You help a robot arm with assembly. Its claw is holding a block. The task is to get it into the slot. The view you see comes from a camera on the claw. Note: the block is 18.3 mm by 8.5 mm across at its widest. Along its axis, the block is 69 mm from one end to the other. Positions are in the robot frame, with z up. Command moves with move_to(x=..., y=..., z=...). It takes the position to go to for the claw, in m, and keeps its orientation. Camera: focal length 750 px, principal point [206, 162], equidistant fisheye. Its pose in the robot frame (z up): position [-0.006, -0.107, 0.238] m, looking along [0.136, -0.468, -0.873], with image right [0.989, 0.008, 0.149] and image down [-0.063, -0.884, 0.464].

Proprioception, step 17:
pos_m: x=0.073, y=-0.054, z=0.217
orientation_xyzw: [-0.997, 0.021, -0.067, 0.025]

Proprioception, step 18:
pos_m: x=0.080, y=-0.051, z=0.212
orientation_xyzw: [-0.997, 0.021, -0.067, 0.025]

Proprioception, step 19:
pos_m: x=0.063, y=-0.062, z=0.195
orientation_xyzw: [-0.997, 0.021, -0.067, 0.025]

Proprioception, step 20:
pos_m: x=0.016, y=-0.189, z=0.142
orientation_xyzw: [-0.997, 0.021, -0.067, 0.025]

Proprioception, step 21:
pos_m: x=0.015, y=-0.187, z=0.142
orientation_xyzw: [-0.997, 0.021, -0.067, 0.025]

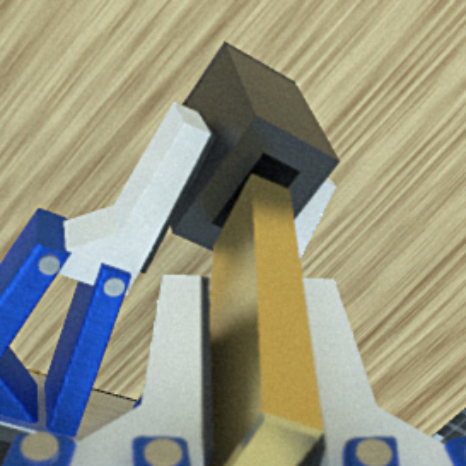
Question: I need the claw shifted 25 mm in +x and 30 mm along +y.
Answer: move_to(x=0.040, y=-0.157, z=0.142)
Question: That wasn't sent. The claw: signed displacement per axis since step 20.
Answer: x=-0.001, y=0.002, z=0.000
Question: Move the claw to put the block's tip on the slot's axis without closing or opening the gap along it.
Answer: move_to(x=0.017, y=-0.185, z=0.142)
